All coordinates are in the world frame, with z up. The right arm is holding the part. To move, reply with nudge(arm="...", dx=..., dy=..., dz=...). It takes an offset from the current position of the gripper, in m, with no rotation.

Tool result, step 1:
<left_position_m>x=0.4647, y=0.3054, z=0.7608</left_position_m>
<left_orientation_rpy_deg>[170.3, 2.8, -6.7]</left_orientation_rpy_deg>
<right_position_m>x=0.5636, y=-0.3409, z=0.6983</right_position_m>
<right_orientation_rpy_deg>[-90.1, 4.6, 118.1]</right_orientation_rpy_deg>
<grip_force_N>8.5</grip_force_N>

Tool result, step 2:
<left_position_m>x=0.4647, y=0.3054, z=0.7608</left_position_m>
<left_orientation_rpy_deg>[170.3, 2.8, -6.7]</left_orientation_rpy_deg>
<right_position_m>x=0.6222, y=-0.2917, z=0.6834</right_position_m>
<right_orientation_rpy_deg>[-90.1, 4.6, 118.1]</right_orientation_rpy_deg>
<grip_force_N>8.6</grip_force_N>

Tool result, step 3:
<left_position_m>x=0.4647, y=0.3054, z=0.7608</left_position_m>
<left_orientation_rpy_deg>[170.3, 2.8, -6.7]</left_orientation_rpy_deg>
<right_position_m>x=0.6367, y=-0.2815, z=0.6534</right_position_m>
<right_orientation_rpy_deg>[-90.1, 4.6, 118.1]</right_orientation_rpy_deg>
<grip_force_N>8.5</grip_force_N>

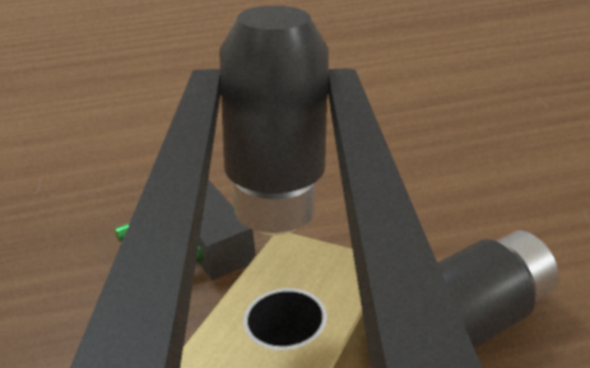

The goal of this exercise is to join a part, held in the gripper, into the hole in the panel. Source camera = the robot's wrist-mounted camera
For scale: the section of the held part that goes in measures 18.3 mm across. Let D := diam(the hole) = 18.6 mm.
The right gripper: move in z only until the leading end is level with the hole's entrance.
nudge(arm="right", dx=0.0000, dy=0.0000, dz=-0.0295)
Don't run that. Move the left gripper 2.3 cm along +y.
nudge(arm="left", dx=0.0000, dy=0.0230, dz=0.0000)
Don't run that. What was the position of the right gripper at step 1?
x=0.5636, y=-0.3409, z=0.6983
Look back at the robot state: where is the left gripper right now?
x=0.4647, y=0.3054, z=0.7608
